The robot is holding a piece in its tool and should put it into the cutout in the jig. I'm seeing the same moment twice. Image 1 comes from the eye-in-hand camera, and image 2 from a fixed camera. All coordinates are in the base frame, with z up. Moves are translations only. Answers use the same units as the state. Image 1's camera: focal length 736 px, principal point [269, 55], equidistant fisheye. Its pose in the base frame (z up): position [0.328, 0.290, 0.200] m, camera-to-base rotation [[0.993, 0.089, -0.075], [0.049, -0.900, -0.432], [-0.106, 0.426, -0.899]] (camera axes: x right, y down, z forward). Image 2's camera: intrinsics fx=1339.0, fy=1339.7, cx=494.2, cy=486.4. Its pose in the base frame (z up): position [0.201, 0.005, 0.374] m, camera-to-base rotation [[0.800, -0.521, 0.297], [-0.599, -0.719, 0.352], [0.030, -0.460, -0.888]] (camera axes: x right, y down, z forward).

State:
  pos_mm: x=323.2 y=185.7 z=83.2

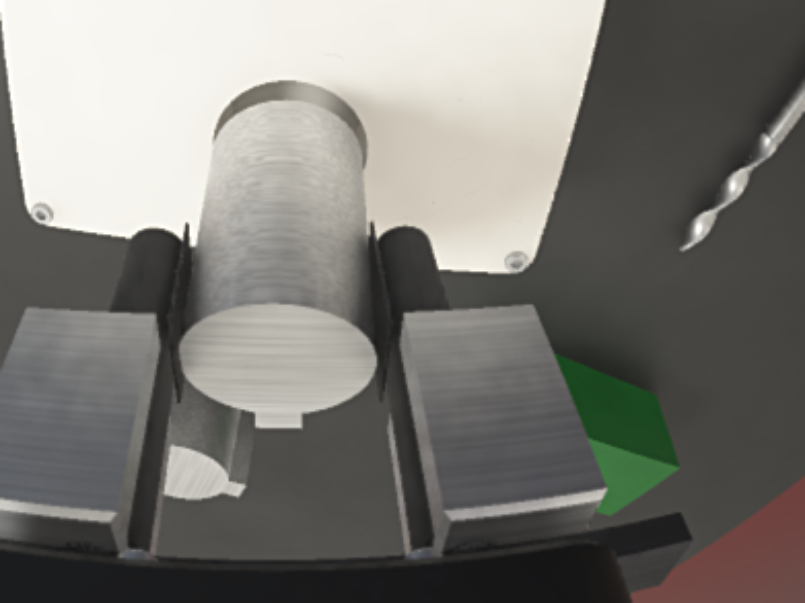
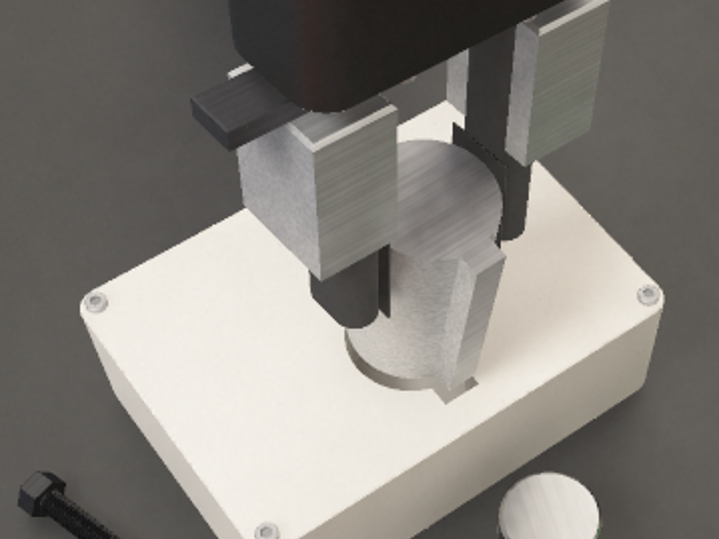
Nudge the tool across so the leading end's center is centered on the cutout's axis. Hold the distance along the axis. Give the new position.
x=323.5 y=185.6 z=83.2
